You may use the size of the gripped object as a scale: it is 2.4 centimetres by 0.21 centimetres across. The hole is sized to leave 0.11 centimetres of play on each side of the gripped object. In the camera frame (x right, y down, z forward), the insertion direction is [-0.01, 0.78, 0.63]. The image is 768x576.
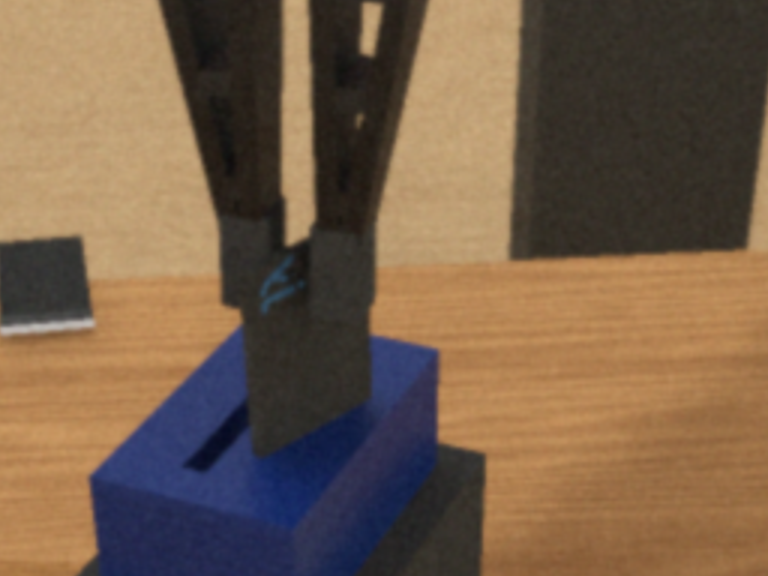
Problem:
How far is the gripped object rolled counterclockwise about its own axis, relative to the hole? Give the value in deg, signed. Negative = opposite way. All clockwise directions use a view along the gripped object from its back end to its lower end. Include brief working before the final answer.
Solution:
Across its lower end, its midline runs from [256, 457] to [368, 396]
Matched to the hole, that would run from [280, 466] to [344, 388]
So it's rolled about 22° clockwise
=> -22

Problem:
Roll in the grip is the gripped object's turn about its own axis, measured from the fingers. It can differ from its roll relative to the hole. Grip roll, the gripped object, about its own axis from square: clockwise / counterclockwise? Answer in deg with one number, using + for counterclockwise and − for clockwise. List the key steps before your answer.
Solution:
Across its lower end, its midline runs from [256, 457] to [368, 396]
Square in the fingers, that would run from [291, 468] to [334, 386]
So it's rolled about 30° clockwise
=> -30

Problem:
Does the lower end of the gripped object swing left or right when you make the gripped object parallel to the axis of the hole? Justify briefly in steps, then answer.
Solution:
Lower end at [313, 426]
30 mm back along its center line: [303, 254]
If it were straight, that would be at [309, 252]
The difference has a component of 5.7 px left
At about 6.8 px/mm, that's 5.7 / 6.8 = 0.8 mm
Its back end leans asin(0.8 / 30) = 2° that way, so its lower end points right
=> Left

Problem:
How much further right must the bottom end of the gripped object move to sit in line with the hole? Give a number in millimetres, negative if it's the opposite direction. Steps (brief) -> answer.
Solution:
Lower end at [313, 426], hole at [232, 427]
Gap along the axis ≈ 0.5 mm
Pushed straight in, it lands at [313, 429]
Its miss has a component of 81.2 px right
Scale that way ≈ 6.36 px/mm
Offset = 81.2 / 6.36 = 12.8 mm
=> -12.8

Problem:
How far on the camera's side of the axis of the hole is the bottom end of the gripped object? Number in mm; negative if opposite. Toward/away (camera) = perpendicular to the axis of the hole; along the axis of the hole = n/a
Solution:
+1.1

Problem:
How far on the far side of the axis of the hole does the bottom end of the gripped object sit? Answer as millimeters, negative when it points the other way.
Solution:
-1.1

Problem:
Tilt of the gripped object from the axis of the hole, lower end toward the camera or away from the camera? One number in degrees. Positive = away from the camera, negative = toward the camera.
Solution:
+1
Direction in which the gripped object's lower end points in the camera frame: [0.01, 0.77, 0.64]
